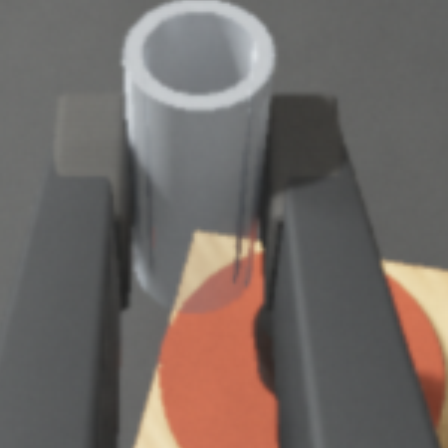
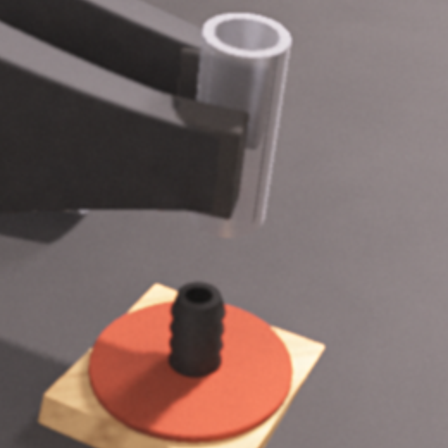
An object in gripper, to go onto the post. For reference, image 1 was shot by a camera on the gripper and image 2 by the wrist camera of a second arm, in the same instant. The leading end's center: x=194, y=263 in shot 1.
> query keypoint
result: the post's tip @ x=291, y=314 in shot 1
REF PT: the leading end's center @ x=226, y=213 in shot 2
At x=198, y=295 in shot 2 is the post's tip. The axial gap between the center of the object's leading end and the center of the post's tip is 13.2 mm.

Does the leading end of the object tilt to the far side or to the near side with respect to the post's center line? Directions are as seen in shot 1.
near side
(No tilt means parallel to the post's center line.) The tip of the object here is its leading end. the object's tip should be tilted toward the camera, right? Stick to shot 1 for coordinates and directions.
no
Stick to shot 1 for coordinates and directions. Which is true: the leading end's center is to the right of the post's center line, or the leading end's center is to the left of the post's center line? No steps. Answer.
left
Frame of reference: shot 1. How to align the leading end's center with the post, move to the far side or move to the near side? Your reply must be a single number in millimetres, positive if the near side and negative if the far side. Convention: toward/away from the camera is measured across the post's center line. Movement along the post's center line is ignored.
3.2
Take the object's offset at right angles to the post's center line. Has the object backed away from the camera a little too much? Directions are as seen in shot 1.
Yes
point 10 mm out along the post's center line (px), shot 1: x=289, y=282
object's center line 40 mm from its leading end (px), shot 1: x=198, y=72
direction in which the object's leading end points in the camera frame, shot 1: [0.00, 0.62, 0.79]
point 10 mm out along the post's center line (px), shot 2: x=201, y=257
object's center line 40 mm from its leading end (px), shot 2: x=245, y=50
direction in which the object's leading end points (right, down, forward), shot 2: [-0.12, 0.75, 0.64]
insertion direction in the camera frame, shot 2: [-0.09, 0.83, 0.55]
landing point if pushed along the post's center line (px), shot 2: x=222, y=263
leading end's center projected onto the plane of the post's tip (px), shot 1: x=203, y=306
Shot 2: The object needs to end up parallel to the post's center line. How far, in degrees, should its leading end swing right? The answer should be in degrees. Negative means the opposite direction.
2
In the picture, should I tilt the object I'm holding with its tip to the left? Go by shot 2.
No
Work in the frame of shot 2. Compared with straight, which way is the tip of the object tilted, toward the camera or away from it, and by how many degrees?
Away from the camera, 7°
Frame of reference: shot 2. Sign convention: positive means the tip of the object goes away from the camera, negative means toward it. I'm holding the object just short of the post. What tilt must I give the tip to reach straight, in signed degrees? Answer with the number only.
-7
